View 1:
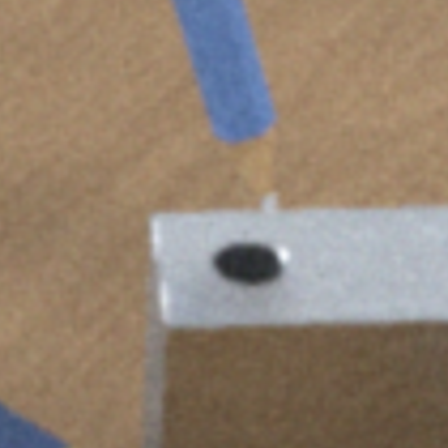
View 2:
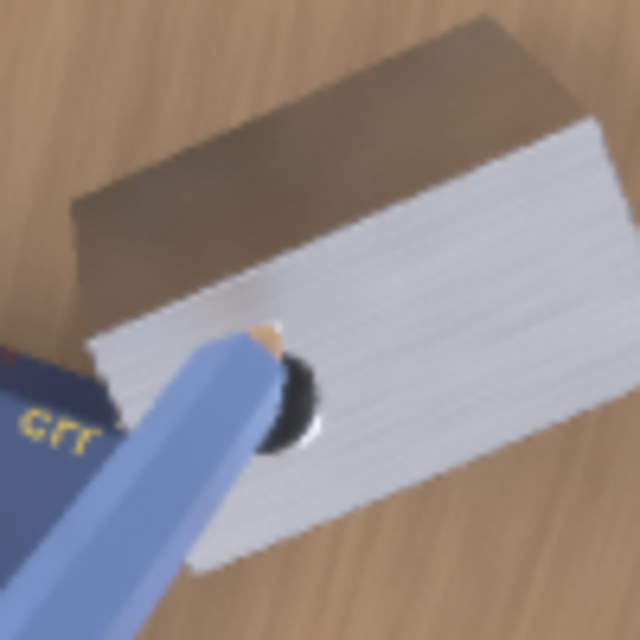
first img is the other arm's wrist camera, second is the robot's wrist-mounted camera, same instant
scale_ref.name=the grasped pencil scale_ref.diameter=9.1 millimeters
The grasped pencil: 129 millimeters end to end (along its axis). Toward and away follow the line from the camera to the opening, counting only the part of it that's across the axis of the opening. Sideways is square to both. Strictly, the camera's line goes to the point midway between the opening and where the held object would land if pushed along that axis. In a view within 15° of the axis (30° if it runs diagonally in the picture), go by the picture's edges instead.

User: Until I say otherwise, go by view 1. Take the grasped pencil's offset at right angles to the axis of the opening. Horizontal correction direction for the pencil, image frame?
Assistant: left
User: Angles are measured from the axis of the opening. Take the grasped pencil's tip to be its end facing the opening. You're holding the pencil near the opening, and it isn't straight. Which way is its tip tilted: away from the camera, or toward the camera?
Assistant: toward
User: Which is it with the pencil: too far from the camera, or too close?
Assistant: Too far from the camera, 8.3 mm.
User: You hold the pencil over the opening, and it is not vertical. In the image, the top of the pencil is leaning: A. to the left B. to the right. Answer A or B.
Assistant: A
